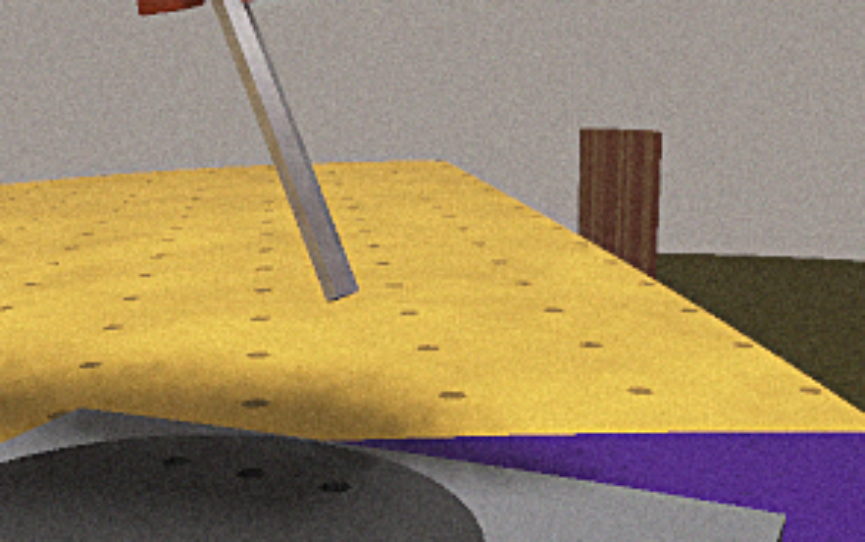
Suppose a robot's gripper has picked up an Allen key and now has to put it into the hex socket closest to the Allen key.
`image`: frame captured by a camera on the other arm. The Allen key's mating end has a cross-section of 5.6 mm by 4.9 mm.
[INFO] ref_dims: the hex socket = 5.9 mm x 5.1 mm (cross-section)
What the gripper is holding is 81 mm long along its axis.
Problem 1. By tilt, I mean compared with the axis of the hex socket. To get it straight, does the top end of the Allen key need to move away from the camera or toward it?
Toward
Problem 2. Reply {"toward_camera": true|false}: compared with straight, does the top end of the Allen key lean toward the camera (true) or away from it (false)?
{"toward_camera": false}
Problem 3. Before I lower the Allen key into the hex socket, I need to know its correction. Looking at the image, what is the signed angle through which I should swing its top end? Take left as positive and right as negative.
-19°
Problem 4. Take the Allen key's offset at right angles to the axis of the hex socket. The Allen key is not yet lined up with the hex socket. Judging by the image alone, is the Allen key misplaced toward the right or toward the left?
Toward the right
